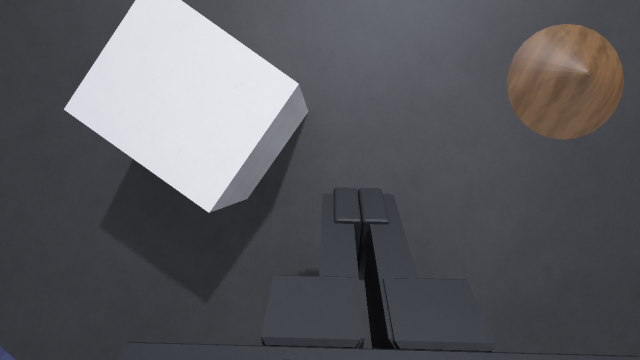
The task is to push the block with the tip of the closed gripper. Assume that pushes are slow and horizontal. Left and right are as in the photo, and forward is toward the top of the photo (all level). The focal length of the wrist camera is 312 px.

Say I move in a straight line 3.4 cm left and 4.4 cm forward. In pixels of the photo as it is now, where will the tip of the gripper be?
(260, 93)

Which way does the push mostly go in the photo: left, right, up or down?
up

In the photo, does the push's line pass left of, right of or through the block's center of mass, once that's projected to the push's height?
Right of it

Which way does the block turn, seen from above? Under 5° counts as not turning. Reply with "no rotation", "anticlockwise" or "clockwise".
anticlockwise
